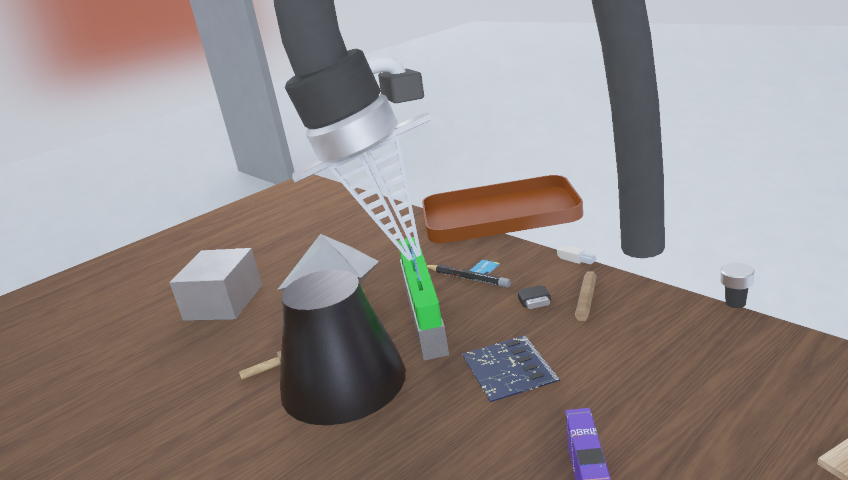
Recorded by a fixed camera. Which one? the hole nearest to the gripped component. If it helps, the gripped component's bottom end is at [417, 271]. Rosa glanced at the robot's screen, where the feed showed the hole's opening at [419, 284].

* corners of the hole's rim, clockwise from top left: [415, 278], [419, 277], [423, 290], [419, 290]
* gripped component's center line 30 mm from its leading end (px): [412, 251]
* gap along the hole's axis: 1.5 cm
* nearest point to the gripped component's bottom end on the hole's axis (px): [417, 271]
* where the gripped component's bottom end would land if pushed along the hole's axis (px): [419, 284]

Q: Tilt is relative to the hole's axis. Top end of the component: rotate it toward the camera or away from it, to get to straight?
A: Away

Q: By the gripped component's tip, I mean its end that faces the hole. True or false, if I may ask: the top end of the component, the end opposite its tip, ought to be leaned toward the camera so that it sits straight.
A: False
